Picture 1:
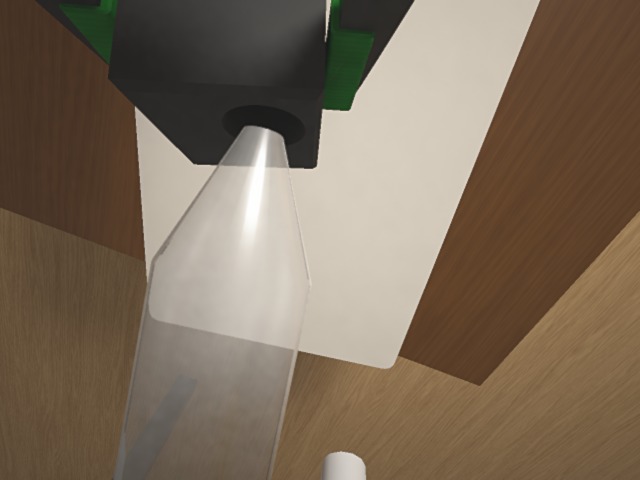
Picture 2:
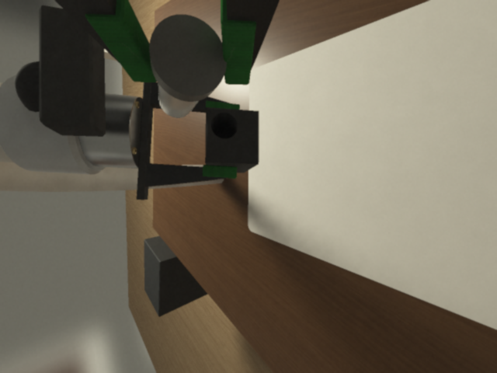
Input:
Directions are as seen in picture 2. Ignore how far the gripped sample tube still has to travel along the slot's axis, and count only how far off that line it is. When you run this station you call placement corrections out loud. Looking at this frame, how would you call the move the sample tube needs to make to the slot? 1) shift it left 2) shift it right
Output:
2
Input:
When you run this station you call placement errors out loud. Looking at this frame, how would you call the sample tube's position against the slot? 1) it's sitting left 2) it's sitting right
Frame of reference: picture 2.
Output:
1
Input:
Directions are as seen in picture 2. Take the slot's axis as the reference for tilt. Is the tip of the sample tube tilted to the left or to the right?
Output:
The tip is tilted to the left.
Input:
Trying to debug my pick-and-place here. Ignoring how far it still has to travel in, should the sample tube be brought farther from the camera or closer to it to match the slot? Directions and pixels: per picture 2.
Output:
Closer
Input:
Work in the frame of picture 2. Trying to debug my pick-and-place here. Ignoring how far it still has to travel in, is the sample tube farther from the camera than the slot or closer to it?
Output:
Farther
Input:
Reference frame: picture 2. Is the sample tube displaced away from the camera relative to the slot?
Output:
Yes
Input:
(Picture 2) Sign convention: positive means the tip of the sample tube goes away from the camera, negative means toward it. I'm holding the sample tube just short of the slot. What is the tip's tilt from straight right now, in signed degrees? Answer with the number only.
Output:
11.3
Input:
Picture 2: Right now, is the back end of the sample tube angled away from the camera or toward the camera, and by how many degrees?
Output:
Toward the camera, 11.3 degrees
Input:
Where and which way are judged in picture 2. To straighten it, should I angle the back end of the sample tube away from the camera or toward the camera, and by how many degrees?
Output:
Away from the camera, 11.3 degrees
